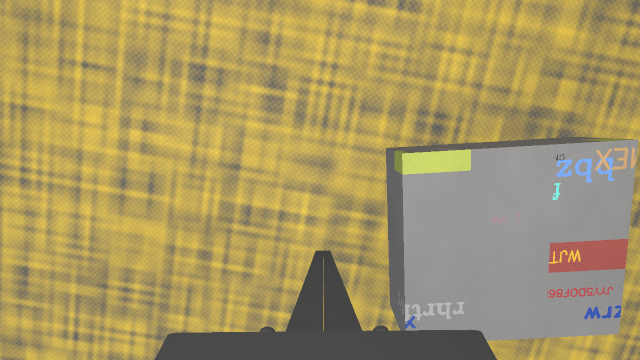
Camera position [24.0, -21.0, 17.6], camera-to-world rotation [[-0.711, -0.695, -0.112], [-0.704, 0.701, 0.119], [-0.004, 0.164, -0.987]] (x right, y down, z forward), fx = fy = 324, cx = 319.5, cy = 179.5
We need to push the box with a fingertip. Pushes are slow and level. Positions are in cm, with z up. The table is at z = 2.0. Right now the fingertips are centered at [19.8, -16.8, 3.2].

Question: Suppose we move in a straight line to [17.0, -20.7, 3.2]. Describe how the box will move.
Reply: It slides along with almost no turn.
